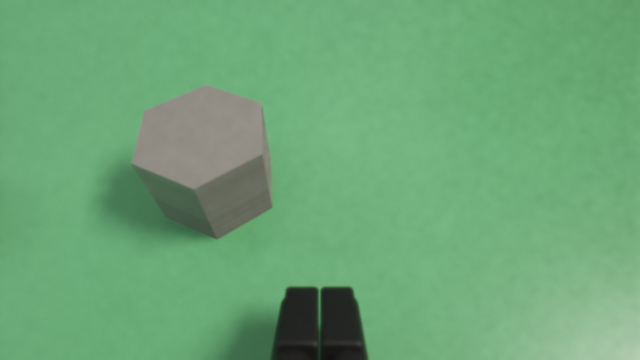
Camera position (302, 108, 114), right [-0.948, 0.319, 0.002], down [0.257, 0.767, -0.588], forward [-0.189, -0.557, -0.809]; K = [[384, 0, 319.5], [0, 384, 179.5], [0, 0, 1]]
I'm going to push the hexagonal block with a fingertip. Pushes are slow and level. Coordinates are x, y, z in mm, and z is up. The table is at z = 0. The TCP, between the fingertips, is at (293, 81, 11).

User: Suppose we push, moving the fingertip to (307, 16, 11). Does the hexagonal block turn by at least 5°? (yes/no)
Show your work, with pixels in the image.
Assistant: The push goes from (319, 320) to (222, 153).
In the image, it goes mostly up.
The center of mass is at (211, 161). Projected to the push's height, it's at (214, 169).
The push's line passes right of the center of mass.
Pushing up, right of the center of mass, turns it counterclockwise.
Answer: yes

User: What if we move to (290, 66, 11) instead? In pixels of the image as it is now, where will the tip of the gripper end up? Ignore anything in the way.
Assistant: (312, 269)
